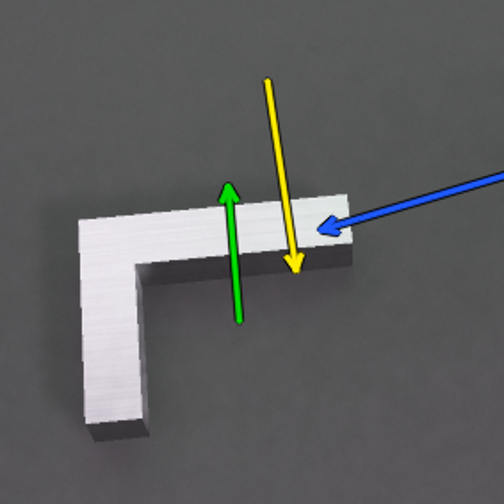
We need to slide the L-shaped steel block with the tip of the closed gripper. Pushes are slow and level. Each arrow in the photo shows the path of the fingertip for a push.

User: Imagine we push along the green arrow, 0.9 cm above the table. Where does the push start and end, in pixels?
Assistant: From (239, 321) to (228, 186)

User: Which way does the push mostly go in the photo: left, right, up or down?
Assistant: up

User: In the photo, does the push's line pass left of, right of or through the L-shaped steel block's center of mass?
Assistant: Right of it

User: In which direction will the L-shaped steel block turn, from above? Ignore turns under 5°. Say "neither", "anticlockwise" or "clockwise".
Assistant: anticlockwise
